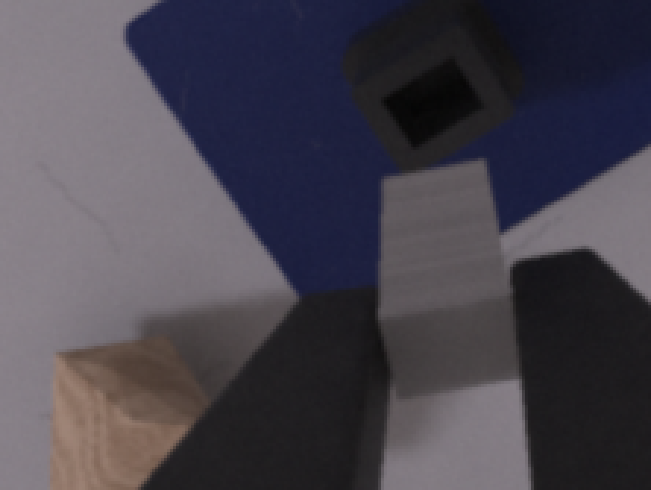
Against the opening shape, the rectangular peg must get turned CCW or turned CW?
CCW

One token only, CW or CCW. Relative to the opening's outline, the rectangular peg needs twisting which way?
CCW

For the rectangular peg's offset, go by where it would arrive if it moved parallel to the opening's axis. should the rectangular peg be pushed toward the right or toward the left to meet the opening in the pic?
toward the left

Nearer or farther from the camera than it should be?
farther

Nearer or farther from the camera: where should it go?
nearer

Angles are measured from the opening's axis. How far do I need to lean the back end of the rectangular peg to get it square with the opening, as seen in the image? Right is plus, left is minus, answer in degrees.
-2°

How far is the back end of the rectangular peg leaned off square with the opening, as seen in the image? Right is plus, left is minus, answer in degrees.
2°

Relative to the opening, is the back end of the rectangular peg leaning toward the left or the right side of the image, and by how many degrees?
Toward the right side, 2 degrees
